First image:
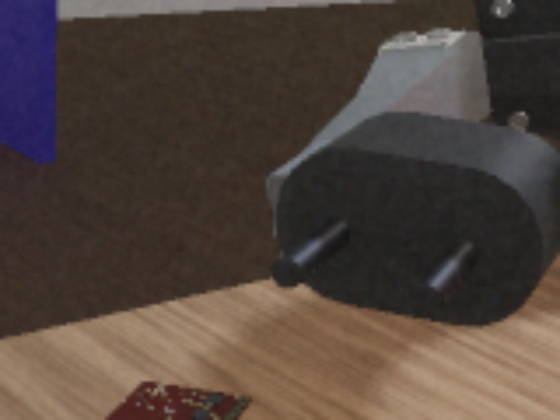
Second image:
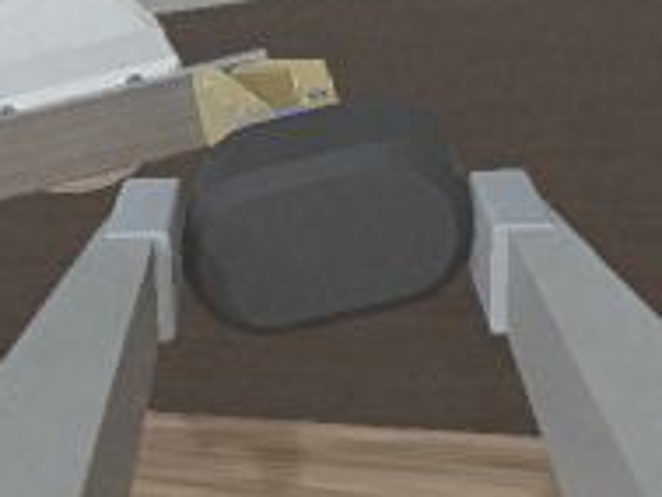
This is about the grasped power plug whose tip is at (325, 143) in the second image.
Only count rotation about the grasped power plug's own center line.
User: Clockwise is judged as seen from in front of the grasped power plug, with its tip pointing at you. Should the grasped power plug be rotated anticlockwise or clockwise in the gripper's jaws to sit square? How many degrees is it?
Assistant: Anticlockwise, 13.6°

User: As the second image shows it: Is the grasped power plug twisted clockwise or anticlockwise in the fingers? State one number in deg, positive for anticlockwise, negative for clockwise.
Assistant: 13.6

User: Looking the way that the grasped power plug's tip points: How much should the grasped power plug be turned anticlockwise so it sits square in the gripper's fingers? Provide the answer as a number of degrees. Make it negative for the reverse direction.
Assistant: -13.6

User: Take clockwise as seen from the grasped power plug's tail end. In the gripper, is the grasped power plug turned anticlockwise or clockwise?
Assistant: Anticlockwise
